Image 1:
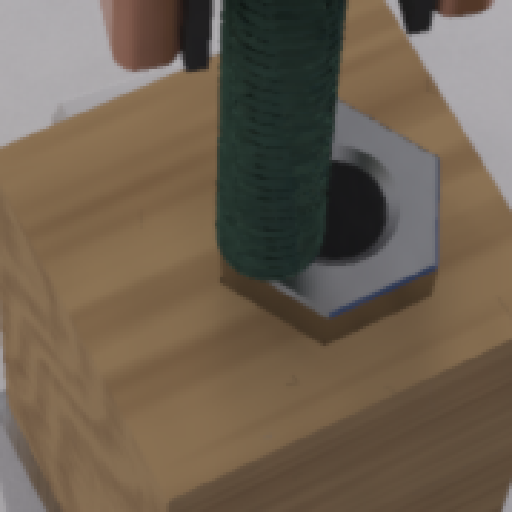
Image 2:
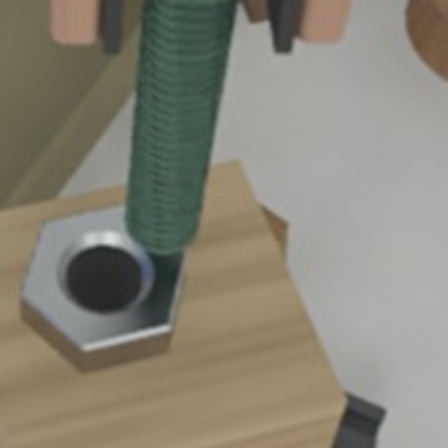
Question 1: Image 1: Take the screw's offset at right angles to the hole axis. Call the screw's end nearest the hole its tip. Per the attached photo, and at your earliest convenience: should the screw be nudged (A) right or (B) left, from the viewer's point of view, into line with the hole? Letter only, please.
A
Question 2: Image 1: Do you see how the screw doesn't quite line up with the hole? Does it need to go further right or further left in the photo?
It needs to go further right.
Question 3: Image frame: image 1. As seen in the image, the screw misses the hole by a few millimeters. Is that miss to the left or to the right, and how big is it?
To the left, 5 mm
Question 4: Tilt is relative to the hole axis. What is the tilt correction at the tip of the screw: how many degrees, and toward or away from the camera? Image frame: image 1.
3° away from the camera
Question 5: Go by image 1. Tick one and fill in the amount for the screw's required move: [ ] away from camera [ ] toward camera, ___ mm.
Away from camera, 6 mm
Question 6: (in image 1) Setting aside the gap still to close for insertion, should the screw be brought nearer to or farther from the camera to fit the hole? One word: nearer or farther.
farther
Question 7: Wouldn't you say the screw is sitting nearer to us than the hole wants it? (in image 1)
Yes
